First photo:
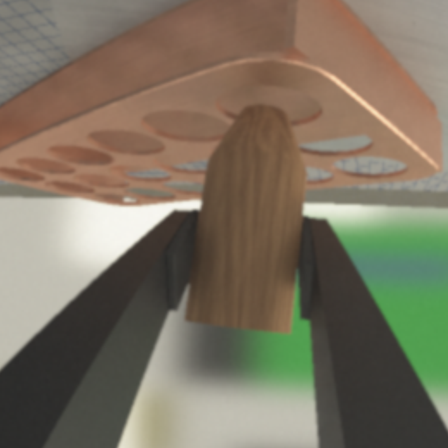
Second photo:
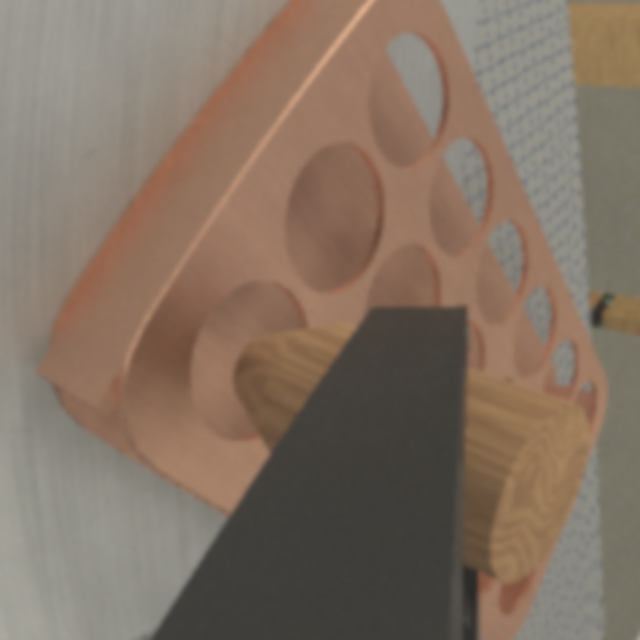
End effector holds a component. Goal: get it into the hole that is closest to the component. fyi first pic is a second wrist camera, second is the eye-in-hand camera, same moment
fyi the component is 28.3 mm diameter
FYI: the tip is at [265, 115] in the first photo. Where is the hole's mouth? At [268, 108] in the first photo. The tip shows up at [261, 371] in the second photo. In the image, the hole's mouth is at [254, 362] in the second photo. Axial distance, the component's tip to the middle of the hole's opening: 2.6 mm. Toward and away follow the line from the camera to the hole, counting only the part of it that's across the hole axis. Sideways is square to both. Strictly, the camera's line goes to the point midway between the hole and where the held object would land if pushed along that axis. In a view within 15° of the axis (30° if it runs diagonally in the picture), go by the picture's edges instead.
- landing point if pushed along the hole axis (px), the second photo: [252, 367]
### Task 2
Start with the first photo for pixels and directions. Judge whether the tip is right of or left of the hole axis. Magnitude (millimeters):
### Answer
1 mm left
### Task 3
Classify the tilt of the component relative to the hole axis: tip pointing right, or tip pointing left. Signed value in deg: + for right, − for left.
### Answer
+3.3
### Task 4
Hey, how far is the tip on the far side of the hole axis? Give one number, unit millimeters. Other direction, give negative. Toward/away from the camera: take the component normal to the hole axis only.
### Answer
-1
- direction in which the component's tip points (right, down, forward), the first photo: [0.10, -0.97, 0.22]
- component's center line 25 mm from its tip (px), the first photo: [253, 196]
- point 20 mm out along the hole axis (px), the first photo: [263, 173]
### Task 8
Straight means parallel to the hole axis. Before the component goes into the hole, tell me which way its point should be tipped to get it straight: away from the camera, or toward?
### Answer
Toward
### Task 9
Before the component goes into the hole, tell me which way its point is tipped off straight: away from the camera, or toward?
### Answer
Away
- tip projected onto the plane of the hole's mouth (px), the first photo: [265, 107]
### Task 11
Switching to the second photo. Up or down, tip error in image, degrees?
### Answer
Up 4.8°
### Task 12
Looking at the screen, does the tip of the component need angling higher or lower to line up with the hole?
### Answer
Lower
